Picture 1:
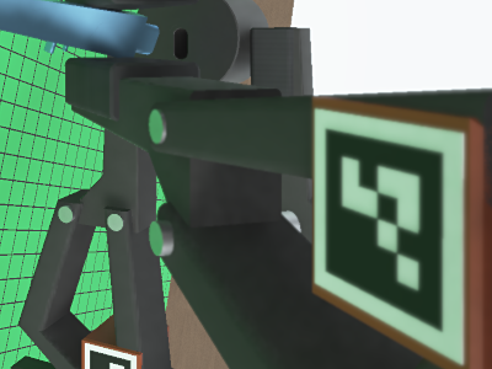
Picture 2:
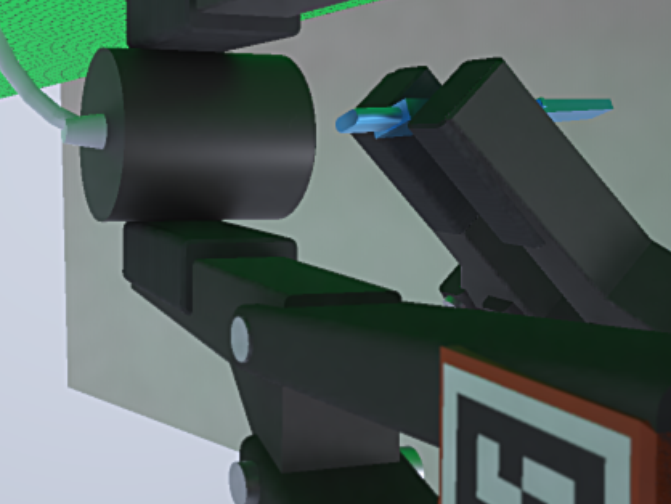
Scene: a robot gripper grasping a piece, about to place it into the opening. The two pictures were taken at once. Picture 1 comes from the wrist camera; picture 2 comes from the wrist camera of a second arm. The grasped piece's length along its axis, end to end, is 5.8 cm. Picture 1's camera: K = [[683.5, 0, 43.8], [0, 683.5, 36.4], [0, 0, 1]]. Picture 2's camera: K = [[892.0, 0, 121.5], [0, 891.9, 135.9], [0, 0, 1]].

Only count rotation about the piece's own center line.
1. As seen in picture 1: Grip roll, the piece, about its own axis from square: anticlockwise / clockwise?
clockwise
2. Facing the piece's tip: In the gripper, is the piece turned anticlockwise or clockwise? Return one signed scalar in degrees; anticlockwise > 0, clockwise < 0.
19.0
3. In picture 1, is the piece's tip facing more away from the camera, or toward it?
away
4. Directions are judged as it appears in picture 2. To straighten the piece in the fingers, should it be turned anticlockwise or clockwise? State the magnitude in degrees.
clockwise, 19.0°
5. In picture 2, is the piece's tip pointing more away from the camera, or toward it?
toward
